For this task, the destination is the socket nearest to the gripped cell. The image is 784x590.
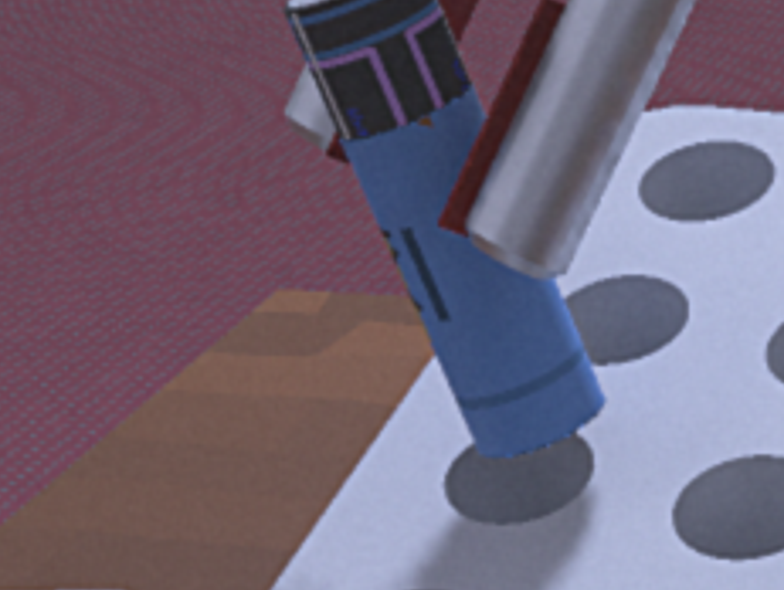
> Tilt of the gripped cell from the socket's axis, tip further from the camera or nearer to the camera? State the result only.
Nearer
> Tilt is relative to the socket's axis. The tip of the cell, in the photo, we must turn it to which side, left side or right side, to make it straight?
left
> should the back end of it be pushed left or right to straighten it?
right
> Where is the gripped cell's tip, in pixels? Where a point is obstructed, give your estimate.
(542, 427)
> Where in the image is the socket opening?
(519, 473)
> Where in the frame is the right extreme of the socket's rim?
(593, 453)
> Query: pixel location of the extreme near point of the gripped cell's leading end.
(545, 449)
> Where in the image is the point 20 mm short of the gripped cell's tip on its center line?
(468, 254)
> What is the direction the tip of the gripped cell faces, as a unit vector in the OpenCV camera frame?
[0.35, 0.87, 0.35]
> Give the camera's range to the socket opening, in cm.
32.0 cm
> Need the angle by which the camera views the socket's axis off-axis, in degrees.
51
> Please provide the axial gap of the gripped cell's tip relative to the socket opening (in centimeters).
0.5
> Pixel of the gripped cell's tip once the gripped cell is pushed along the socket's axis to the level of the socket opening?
(552, 464)
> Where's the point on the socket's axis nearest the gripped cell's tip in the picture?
(509, 436)
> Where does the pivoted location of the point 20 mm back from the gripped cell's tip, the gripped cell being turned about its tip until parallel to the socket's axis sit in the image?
(502, 273)
